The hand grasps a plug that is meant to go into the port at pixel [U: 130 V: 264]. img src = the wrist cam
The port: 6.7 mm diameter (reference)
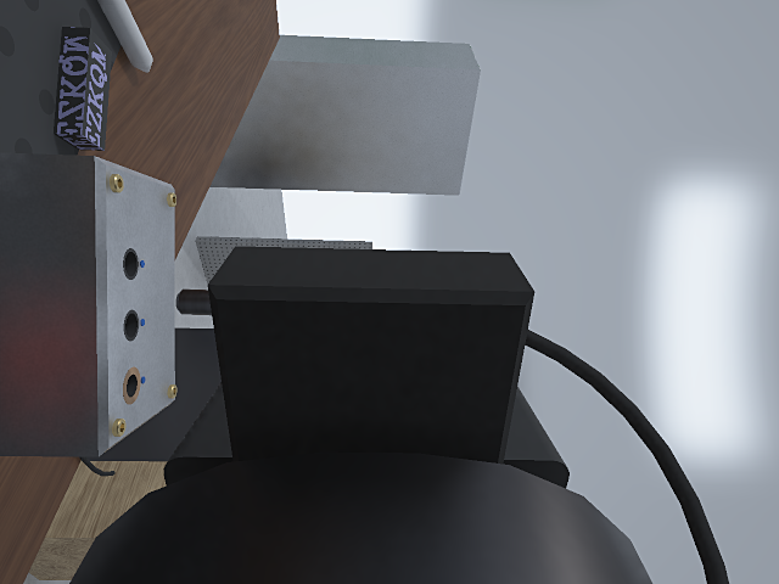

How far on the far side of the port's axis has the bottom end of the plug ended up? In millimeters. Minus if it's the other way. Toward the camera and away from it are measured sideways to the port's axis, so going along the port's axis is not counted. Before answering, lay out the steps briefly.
Tip at [179, 301], port at [130, 264]
Gap along the axis ≈ 16.4 mm
Pushed straight in, it lands at [111, 300]
Its miss has a component of 18.7 px to the near side
Scale that way ≈ 1.95 px/mm
Offset = 18.7 / 1.95 = 9.6 mm
Answer: -9.6
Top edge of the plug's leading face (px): [179, 292]
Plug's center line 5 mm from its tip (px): [199, 302]
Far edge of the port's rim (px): [136, 264]
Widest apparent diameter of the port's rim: 25 px
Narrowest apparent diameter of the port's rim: 12 px
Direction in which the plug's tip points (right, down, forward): [-1.00, -0.04, -0.08]
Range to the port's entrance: 14.8 cm
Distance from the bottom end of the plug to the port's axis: 13.4 mm
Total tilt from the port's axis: 2°
